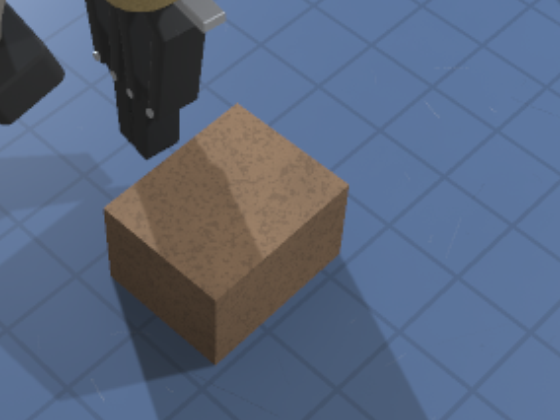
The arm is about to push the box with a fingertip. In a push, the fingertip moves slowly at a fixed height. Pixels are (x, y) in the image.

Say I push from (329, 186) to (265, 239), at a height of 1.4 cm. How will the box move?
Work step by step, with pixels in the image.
In the image, it goes mostly left.
The center of mass is at (226, 231). Projected to the push's height, it's at (226, 247).
The push's line passes below the center of mass.
Pushing left, below the center of mass, turns it clockwise.
Answer: It slides, and turns clockwise by about 10° (seen from above).
